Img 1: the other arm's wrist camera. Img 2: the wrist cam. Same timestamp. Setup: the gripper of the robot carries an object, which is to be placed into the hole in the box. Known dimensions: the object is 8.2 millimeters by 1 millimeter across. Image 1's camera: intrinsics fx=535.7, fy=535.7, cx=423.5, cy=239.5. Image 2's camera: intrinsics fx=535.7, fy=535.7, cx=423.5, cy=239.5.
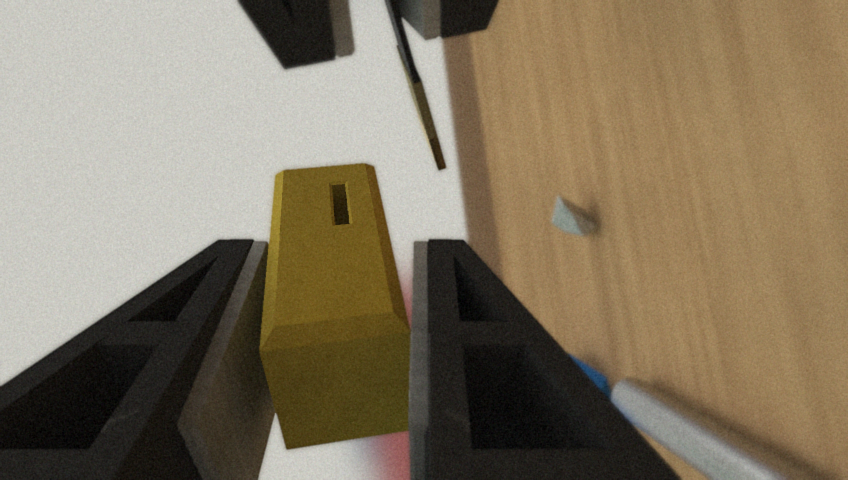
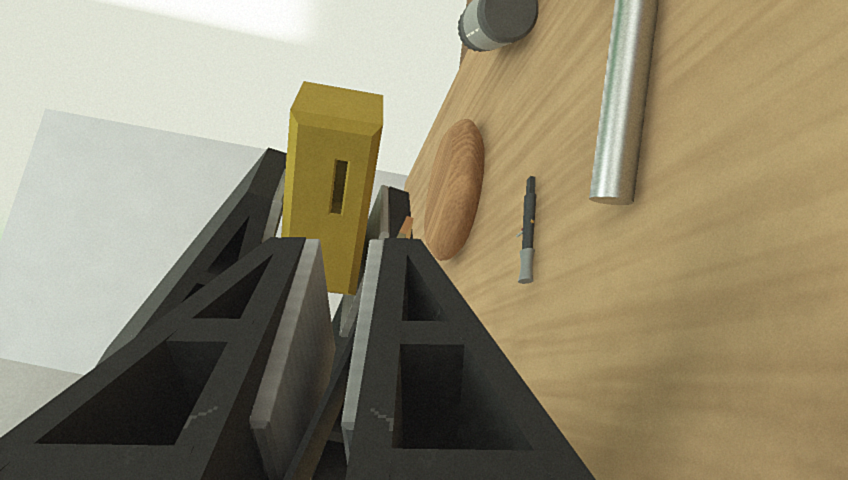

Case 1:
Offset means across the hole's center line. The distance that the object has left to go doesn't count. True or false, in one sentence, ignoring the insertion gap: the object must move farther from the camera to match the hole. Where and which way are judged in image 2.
False, it must not move farther from the camera.
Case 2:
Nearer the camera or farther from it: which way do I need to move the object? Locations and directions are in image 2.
Nearer the camera.
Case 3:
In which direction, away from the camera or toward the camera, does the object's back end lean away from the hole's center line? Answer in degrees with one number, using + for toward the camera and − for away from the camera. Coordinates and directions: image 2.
-6
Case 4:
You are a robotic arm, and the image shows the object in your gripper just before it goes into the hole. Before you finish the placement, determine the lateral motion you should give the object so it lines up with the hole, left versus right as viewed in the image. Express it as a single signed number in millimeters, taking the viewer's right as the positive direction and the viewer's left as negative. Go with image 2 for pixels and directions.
-10 mm
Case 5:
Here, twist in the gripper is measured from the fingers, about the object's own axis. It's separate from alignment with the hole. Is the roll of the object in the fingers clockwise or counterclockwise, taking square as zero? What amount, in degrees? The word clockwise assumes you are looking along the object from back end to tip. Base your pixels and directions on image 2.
Clockwise, 10°
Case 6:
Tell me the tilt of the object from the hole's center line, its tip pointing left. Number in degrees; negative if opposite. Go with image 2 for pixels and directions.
-17
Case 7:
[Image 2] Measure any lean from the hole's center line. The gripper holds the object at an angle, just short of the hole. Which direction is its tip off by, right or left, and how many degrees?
Right, 17 degrees
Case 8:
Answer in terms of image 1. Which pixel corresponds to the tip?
(433, 147)
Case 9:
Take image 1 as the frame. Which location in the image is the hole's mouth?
(340, 201)
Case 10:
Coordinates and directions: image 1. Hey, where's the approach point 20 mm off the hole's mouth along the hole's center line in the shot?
(319, 19)
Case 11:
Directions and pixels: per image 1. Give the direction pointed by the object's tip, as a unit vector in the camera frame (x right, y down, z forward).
[0.25, 0.66, 0.71]
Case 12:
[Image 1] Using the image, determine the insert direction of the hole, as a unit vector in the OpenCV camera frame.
[0.00, 0.80, 0.60]
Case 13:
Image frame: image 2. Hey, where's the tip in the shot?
(406, 240)
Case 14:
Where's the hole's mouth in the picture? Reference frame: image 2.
(338, 188)
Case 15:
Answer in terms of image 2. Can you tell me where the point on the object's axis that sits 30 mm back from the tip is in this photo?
(326, 415)
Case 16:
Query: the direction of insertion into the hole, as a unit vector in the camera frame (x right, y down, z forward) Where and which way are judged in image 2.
[-0.06, -0.52, 0.85]
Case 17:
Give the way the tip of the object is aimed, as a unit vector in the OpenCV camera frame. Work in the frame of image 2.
[0.23, -0.57, 0.79]
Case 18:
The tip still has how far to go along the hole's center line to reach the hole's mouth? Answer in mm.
7 mm
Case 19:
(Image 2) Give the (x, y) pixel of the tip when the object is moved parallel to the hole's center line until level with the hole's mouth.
(404, 215)
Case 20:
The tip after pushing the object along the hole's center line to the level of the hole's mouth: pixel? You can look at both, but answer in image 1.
(433, 206)
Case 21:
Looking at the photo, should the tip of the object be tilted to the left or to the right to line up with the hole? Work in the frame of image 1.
To the left.
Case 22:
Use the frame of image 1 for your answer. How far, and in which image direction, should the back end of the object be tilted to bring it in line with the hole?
15° to the right
